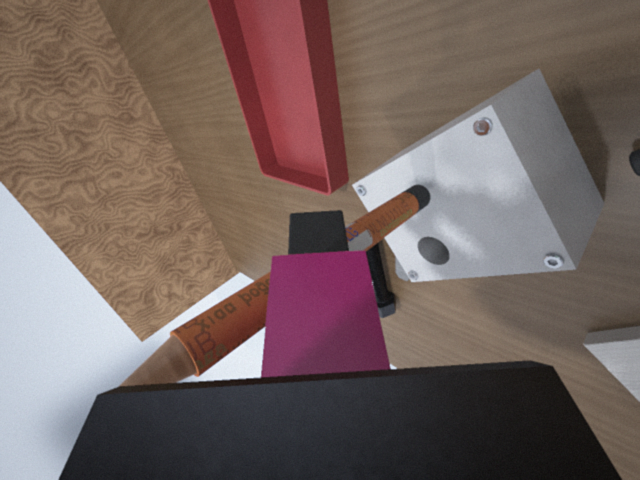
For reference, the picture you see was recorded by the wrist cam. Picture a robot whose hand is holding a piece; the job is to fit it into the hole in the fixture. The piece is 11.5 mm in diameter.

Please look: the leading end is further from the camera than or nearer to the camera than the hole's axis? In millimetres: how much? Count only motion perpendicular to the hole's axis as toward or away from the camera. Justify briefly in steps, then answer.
Leading end at [419, 195], hole at [432, 251]
Gap along the axis ≈ 8.1 mm
Pushed straight in, it lands at [428, 188]
Its miss has a component of 43.8 px nearer to the camera
Scale that way ≈ 1.49 px/mm
Offset = 43.8 / 1.49 = 29.4 mm
Final answer: 29.4 mm nearer
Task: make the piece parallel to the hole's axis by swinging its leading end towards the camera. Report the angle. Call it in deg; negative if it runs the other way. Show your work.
Leading end at [419, 195]
50 mm back along its center line: [359, 236]
If it were straight, that would be at [353, 254]
The difference has a component of 15.4 px nearer to the camera
At about 1.56 px/mm, that's 15.4 / 1.56 = 9.9 mm
Its tail end leans asin(9.9 / 50) = 11° that way, so its leading end points further from the camera
Final answer: 11
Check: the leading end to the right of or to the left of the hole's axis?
Left
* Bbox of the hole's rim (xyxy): [417, 236, 449, 264]
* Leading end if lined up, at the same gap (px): [425, 259]
